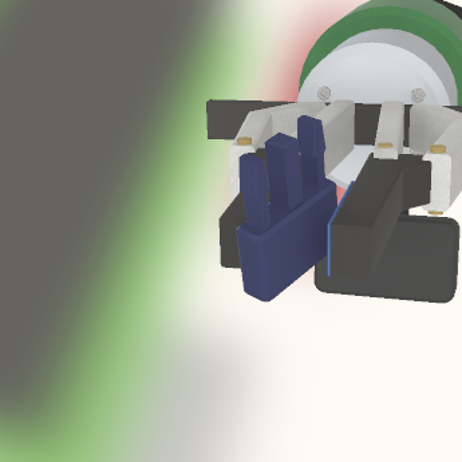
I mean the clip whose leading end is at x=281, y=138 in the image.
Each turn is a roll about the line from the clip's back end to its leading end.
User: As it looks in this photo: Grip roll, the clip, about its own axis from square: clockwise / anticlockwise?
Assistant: clockwise
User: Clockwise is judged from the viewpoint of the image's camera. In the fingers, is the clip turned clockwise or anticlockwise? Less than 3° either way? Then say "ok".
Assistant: clockwise
